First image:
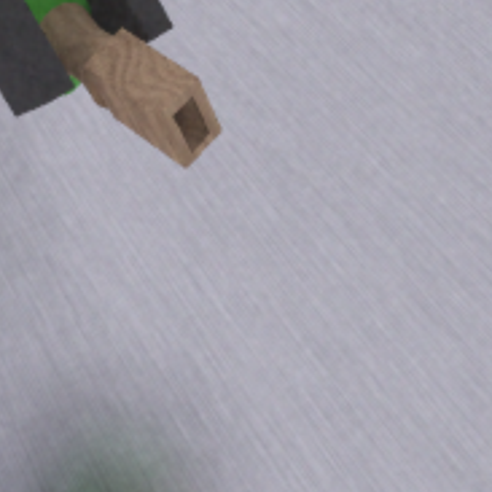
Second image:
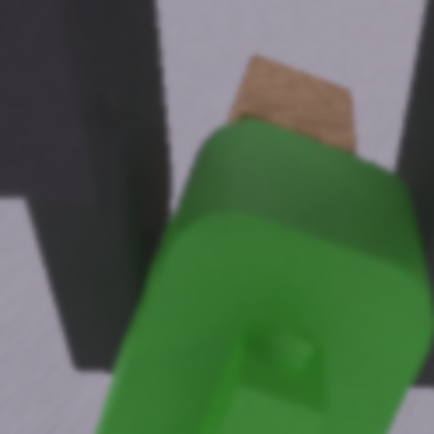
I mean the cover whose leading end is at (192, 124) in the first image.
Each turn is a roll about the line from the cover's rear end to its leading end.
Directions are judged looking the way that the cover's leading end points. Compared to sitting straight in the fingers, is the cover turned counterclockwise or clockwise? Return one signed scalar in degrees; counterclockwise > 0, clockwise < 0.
-18.2
